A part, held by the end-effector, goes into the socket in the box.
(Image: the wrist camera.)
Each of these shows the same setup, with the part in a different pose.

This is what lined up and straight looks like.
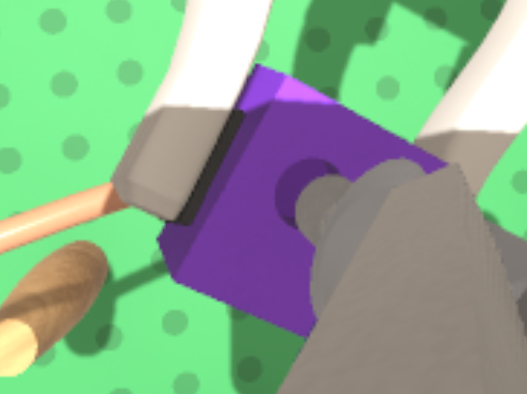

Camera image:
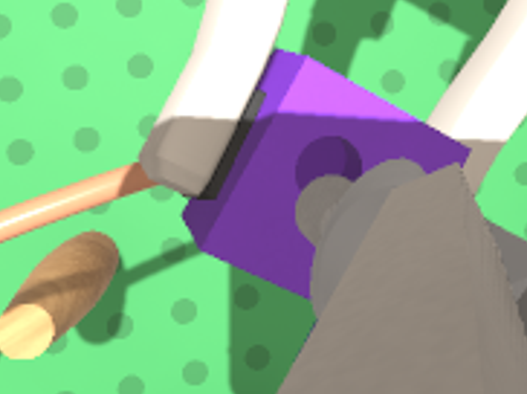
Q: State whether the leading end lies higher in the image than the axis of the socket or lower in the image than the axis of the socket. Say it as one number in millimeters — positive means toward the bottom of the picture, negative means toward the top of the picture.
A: 1.8

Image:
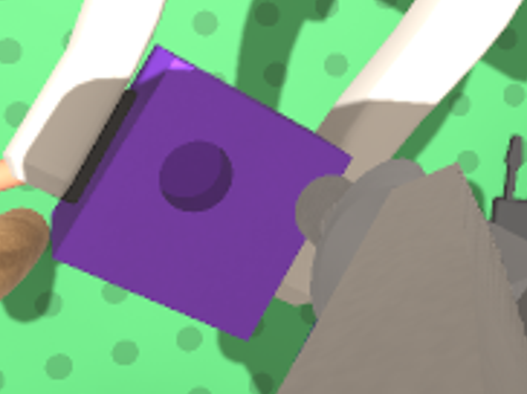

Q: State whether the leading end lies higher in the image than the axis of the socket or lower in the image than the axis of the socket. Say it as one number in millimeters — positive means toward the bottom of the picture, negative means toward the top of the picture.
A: 1.5

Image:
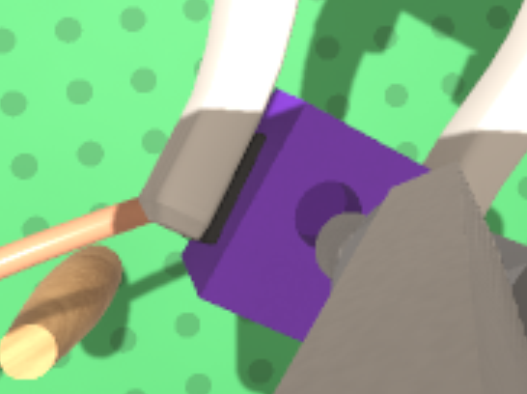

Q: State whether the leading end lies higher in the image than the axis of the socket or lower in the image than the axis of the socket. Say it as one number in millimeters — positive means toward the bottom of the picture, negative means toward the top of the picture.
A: 0.4

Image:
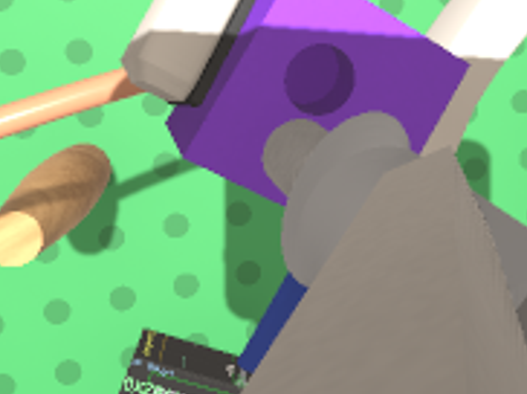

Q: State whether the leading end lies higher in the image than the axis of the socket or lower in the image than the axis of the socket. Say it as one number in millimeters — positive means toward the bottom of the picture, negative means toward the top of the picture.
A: 6.1

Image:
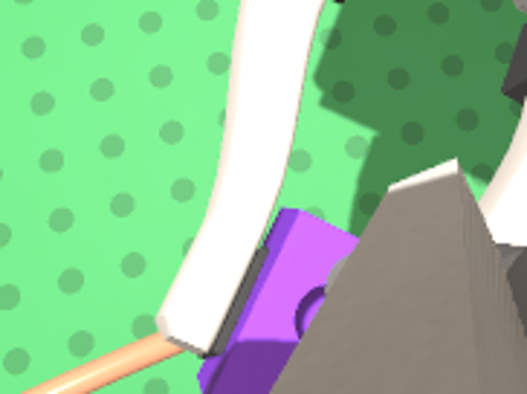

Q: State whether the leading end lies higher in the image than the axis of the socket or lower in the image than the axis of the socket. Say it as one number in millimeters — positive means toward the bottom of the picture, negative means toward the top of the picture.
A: -6.0

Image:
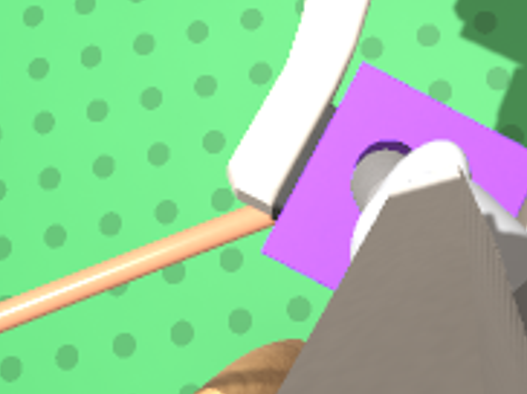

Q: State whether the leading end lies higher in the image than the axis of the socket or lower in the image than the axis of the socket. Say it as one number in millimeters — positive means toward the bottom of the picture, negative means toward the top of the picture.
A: 0.6

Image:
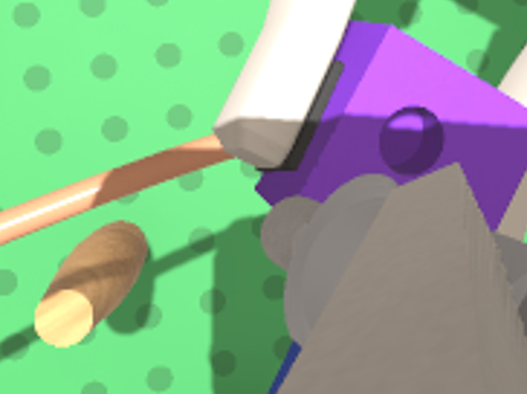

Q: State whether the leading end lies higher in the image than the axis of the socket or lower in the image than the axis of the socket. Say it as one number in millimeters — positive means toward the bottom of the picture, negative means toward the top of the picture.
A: 7.8
